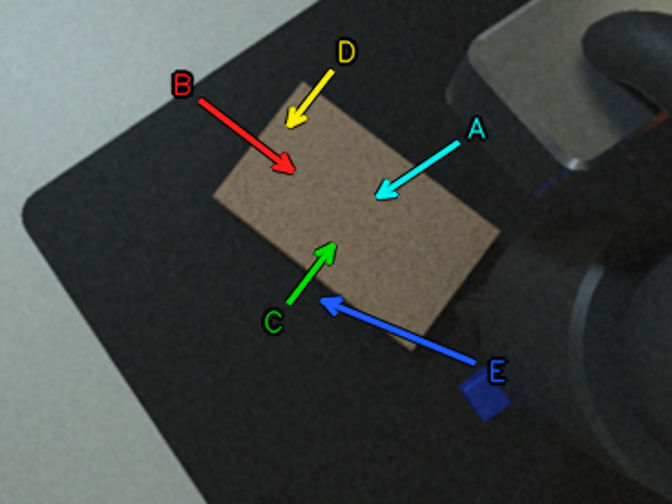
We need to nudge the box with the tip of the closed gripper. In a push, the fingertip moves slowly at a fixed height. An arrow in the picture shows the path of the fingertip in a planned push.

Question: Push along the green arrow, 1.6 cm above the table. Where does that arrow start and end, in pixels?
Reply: From (289, 302) to (332, 246)

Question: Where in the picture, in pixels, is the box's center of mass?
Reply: (351, 214)

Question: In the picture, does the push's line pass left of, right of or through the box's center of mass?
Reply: Through it

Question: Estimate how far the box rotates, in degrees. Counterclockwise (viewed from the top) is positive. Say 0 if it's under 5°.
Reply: 0
